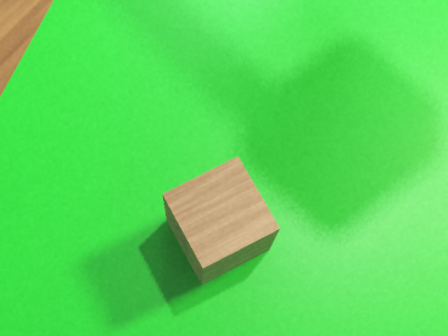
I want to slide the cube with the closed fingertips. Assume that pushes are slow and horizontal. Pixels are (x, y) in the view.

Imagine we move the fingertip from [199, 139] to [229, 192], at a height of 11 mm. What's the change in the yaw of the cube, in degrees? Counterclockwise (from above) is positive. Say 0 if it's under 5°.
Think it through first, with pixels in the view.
In the view, it goes mostly down.
The center of mass is at [219, 223].
The push's line passes right of the center of mass.
Pushing down, right of the center of mass, turns it clockwise.
Answer: -27
